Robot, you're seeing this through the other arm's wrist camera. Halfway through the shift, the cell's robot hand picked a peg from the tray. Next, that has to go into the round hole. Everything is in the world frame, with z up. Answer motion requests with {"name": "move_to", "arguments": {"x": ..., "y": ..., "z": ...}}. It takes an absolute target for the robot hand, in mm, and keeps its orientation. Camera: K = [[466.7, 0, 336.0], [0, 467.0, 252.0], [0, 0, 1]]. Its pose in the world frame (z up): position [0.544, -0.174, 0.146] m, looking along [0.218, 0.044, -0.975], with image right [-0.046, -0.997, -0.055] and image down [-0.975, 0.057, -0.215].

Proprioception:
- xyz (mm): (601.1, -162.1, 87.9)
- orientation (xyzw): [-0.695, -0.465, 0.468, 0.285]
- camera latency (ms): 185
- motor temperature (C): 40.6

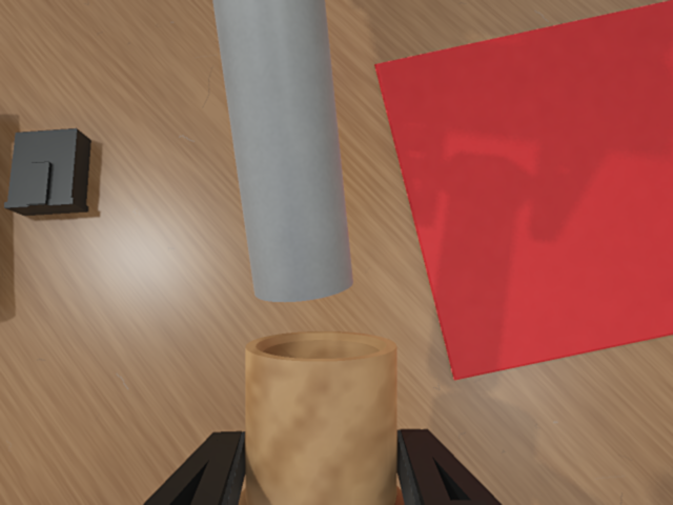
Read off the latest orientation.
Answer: [-0.695, -0.465, 0.468, 0.285]

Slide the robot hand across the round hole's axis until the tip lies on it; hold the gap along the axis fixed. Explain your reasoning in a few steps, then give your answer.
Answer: Now at (601.1, -162.1, 87.9)
Move by (-1.3, -3.3, 5.1)
x: 601.1 - 1.3 = 599.8
y: -162.1 - 3.3 = -165.4
z: 87.9 + 5.1 = 93.0
=> {"name": "move_to", "arguments": {"x": 599.8, "y": -165.4, "z": 93.0}}
